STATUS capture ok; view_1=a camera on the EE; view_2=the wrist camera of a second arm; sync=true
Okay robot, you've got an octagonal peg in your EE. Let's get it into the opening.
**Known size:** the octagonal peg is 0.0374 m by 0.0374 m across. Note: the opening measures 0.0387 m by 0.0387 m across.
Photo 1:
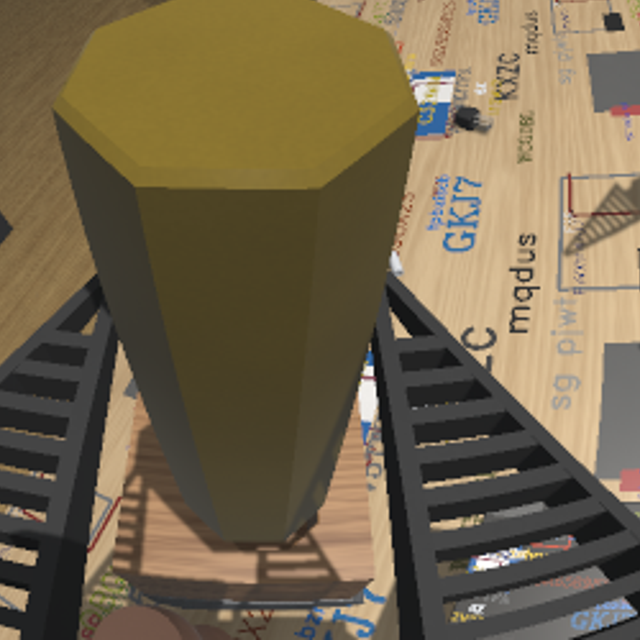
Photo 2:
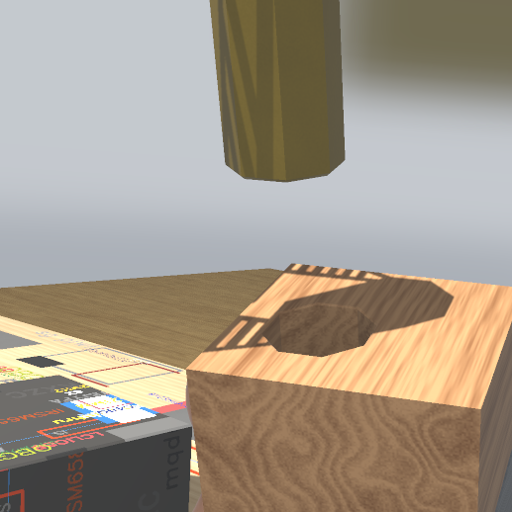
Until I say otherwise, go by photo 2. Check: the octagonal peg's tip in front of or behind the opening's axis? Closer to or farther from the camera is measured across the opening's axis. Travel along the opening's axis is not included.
Behind
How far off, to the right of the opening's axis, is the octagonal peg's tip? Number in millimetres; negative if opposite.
-8
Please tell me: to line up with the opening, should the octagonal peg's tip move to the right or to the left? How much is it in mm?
Right, 8 mm
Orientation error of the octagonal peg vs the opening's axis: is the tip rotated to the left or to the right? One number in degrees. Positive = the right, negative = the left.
0
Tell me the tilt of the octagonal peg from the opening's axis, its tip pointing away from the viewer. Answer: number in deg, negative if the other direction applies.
0
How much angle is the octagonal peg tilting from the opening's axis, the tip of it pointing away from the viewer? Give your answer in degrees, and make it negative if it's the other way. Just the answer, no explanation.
0
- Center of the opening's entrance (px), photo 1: [264, 503]
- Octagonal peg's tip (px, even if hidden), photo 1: [254, 483]
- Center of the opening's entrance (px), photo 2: [319, 328]
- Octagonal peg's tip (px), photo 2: [286, 165]
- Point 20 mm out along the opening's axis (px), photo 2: [317, 278]
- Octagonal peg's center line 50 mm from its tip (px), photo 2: [276, 14]
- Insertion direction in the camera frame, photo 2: [-0.01, 0.91, 0.41]
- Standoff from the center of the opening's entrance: 60 mm
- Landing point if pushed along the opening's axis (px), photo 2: [296, 322]
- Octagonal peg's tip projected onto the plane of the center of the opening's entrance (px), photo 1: [257, 527]
